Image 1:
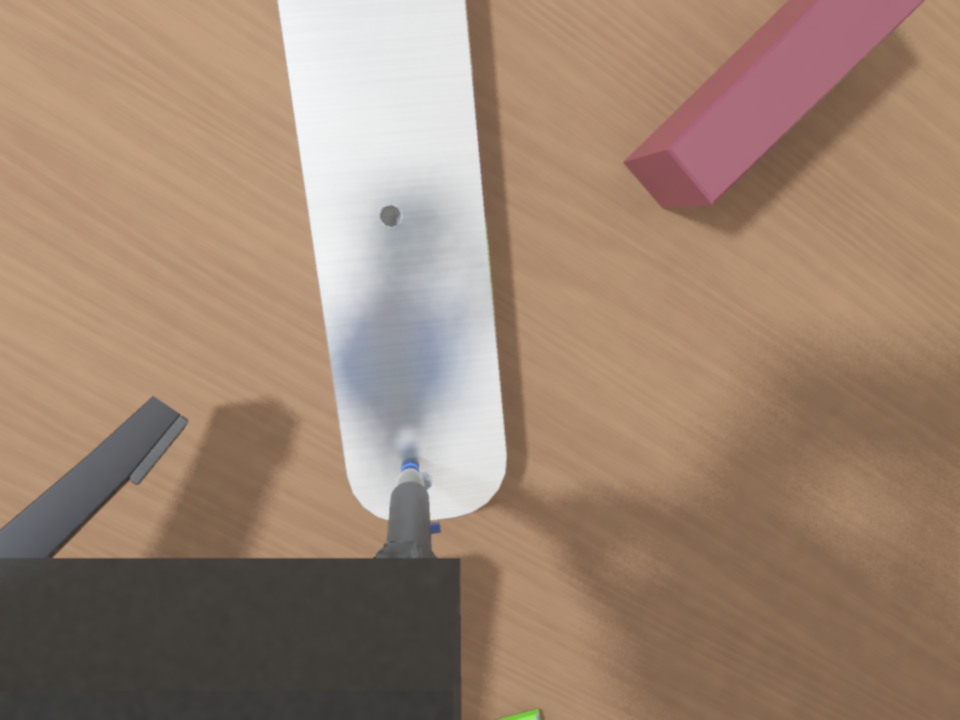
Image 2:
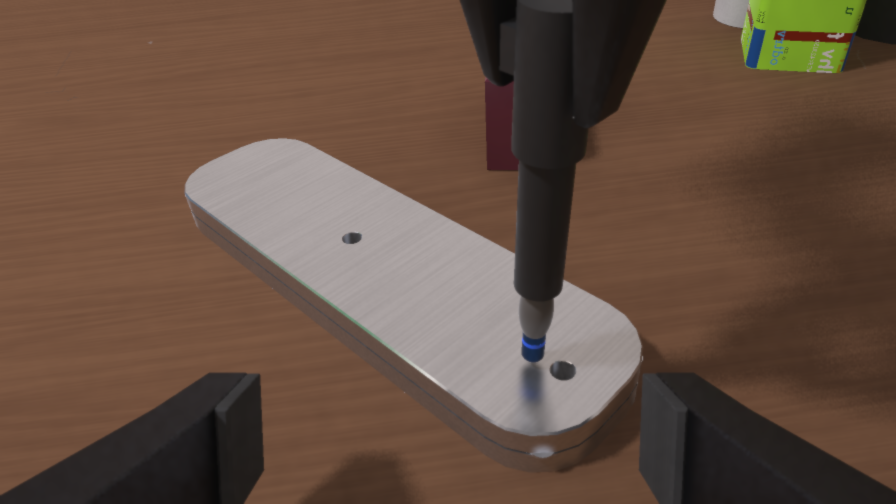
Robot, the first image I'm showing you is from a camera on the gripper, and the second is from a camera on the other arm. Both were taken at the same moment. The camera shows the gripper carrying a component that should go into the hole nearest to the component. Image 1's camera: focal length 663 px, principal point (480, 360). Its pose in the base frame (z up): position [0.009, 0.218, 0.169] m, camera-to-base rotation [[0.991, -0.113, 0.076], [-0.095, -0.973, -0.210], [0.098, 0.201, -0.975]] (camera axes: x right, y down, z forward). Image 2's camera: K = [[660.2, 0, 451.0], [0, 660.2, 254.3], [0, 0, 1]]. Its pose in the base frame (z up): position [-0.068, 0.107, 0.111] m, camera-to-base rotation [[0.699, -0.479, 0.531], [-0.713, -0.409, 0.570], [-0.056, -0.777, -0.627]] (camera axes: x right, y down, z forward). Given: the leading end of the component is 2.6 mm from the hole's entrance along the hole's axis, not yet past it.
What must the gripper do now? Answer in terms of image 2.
Move the component 0.59 cm right and 0.13 cm towards the camera. Then guide it straight in.
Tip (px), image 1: (410, 465)
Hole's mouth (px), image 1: (422, 481)
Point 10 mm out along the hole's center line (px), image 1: (423, 497)
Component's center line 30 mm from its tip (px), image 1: (409, 524)
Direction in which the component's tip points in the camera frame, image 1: [-0.09, -0.24, 0.97]
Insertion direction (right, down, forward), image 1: [-0.10, -0.20, 0.97]
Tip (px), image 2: (532, 354)
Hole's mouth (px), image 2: (562, 370)
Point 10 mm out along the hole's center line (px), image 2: (565, 334)
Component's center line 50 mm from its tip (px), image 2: (550, 127)
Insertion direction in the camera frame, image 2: [0.06, 0.78, 0.63]
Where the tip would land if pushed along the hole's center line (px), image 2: (532, 362)
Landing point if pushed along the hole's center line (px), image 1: (410, 461)
